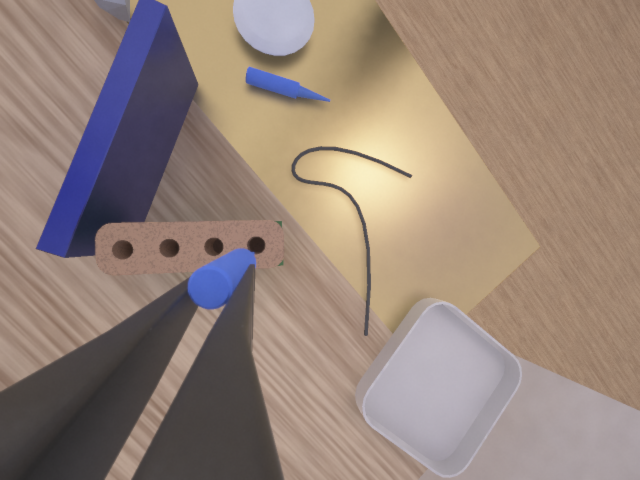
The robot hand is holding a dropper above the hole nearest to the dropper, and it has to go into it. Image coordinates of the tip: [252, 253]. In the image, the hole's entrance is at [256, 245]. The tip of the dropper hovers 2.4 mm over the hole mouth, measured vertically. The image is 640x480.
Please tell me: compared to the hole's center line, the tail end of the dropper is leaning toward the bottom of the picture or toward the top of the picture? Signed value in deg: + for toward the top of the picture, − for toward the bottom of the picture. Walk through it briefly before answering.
Tip at [252, 253]
50 mm back along its center line: [233, 269]
If it were straight, that would be at [249, 258]
The difference has a component of 10.8 px toward the bottom of the picture
At about 2.22 px/mm, that's 10.8 / 2.22 = 4.9 mm
Its tail end leans asin(4.9 / 50) = 6° that way, so its tip points toward the top of the picture
Final answer: -6
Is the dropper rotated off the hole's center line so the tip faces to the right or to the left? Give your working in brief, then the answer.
Tip at [252, 253]
50 mm back along its center line: [233, 269]
If it were straight, that would be at [249, 258]
The difference has a component of 16.2 px to the left
At about 2.28 px/mm, that's 16.2 / 2.28 = 7.1 mm
Its tail end leans asin(7.1 / 50) = 8° that way, so its tip points to the right
Final answer: Right
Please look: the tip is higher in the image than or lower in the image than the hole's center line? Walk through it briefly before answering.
Tip at [252, 253], hole at [256, 245]
Gap along the axis ≈ 2.4 mm
Pushed straight in, it lands at [253, 253]
Its miss has a component of 8.3 px toward the bottom of the picture
Scale that way ≈ 1.6 px/mm
Offset = 8.3 / 1.6 = 5.2 mm
Final answer: Lower
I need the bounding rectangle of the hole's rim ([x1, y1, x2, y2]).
[247, 236, 265, 254]
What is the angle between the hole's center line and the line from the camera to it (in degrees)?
1
